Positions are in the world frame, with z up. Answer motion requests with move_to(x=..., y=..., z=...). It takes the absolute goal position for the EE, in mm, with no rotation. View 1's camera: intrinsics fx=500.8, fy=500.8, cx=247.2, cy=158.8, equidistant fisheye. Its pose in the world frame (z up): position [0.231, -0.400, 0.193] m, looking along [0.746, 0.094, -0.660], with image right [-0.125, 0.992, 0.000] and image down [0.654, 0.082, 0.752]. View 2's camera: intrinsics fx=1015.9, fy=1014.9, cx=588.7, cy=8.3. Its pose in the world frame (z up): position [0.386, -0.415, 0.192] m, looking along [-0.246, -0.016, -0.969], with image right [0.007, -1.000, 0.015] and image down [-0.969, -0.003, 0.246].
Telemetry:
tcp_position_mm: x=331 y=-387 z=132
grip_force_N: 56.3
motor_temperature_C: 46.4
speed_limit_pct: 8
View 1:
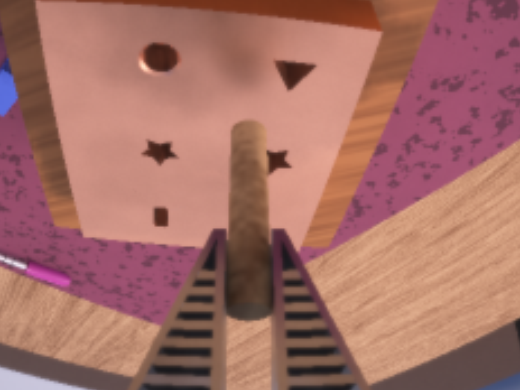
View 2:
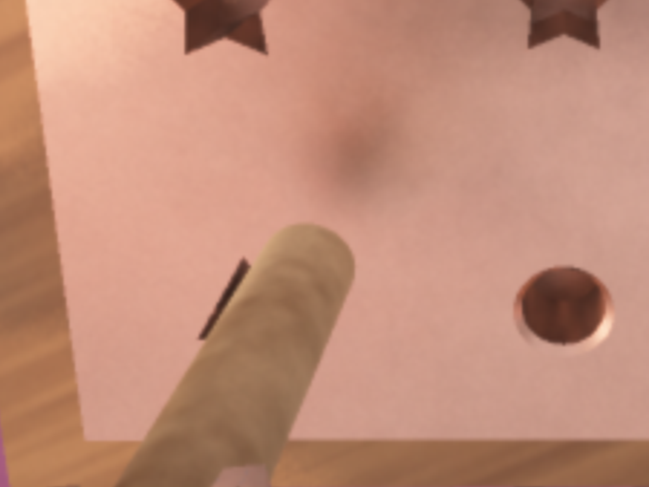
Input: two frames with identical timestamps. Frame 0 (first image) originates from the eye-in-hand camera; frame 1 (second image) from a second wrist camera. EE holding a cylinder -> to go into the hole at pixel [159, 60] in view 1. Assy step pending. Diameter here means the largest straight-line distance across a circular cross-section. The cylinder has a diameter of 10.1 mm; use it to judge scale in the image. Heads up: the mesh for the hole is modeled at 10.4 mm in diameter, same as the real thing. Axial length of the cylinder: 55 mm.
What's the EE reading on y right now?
-387
